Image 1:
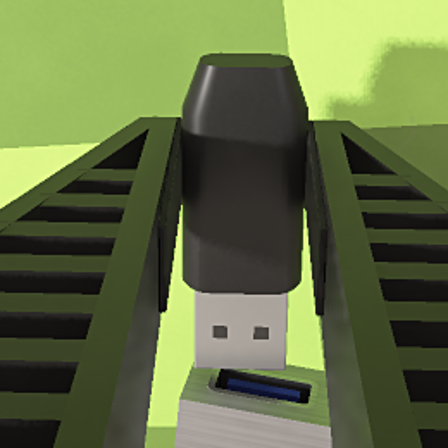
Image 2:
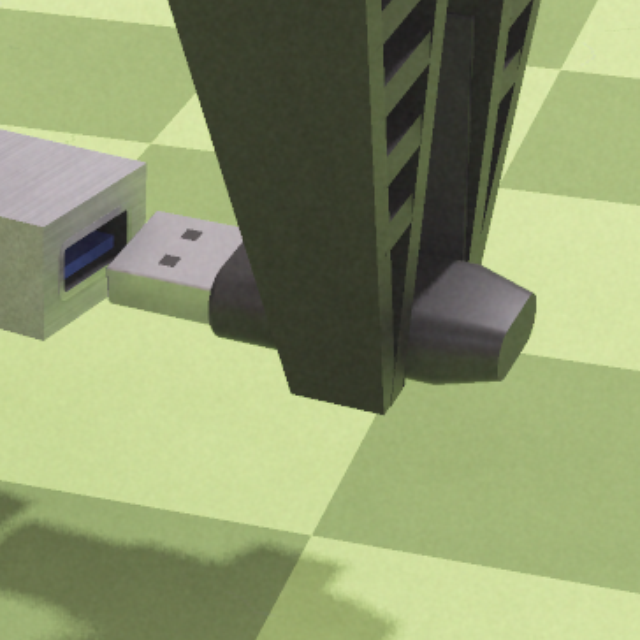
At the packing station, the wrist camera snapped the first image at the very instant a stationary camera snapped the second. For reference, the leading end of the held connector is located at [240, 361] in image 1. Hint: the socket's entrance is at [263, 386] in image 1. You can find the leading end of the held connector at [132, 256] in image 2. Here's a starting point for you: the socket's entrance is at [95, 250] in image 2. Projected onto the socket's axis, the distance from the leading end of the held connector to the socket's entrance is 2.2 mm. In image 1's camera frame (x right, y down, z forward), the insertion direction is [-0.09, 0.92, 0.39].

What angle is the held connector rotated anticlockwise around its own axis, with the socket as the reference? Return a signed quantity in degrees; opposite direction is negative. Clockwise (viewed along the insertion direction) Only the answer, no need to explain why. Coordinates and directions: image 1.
+9.1

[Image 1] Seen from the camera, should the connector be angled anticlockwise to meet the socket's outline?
No

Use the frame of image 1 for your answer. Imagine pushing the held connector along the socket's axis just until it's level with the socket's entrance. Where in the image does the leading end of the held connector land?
[238, 375]

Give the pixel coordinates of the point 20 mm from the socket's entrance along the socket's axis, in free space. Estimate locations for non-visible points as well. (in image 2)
[267, 294]

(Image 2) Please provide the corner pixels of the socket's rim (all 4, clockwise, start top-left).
[63, 249], [127, 208], [126, 251], [63, 293]

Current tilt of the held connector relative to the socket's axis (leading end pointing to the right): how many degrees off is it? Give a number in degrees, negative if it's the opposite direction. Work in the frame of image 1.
+4.6

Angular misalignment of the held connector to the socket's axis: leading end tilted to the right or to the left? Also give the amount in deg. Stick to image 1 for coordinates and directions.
4.6 degrees right

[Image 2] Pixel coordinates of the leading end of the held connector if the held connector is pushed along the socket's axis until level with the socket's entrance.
[113, 251]

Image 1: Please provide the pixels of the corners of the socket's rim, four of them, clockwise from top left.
[220, 367], [312, 384], [307, 405], [213, 387]

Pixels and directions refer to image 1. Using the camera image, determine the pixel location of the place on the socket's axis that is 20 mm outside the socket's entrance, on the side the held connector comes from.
[280, 251]

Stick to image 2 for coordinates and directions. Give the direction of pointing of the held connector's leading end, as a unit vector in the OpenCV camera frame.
[-0.87, -0.25, 0.42]

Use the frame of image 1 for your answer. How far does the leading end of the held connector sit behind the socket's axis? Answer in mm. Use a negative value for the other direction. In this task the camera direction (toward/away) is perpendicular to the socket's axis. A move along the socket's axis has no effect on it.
+2
